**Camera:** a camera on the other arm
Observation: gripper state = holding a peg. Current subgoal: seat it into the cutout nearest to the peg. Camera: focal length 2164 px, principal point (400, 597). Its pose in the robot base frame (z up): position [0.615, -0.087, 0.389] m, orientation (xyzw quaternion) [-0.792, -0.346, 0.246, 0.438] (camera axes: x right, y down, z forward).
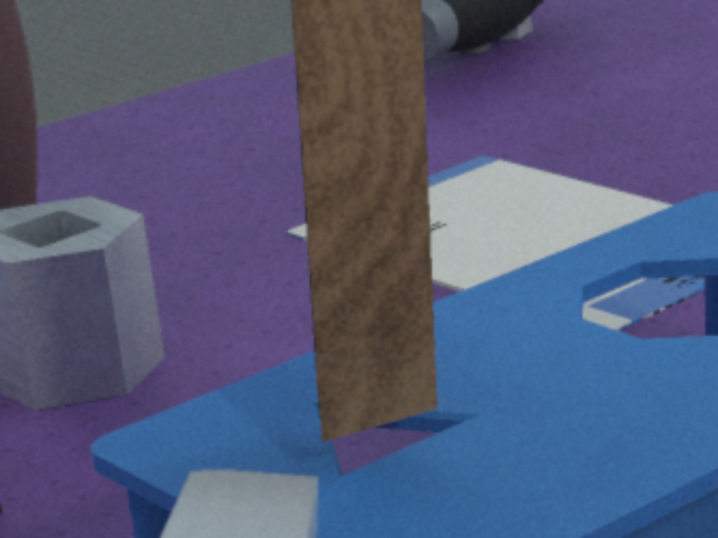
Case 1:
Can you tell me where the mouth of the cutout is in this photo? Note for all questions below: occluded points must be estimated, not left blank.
(377, 430)
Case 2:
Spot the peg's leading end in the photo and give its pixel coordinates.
(359, 413)
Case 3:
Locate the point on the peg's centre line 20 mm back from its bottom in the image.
(349, 253)
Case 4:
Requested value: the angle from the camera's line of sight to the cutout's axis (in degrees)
65°
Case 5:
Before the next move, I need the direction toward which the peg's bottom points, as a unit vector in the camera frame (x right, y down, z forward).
[0.04, 0.89, 0.45]
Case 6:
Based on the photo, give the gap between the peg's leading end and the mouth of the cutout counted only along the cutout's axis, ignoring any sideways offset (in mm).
5.4 mm
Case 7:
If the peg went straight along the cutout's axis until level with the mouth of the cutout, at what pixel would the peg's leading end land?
(363, 453)
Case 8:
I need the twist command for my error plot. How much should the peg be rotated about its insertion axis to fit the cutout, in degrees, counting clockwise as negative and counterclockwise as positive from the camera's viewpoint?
6°
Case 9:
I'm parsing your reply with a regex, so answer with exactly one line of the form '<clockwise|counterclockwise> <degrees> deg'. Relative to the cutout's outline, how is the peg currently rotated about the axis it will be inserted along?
clockwise 6 deg
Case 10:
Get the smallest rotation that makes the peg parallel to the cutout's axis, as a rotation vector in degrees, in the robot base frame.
[4, 1, 0]
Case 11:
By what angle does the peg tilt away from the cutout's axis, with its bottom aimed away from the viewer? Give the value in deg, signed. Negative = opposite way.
-3
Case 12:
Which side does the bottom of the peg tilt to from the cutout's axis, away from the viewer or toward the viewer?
toward
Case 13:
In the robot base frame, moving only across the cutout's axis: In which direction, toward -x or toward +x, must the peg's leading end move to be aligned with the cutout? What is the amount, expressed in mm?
-x, 3.8 mm
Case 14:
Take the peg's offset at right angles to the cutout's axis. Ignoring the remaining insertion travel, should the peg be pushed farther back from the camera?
Yes.
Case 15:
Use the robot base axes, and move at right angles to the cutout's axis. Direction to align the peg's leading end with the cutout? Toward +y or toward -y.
+y
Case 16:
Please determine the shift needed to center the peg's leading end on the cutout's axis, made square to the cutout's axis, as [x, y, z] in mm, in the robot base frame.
[-3.8, 5.3, 0.0]
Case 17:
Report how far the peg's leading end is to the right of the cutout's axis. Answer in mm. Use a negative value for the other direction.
-2.0
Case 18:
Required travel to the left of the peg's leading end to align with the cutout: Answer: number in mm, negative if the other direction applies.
-2.0
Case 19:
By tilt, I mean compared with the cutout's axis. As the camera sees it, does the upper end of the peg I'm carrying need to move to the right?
No
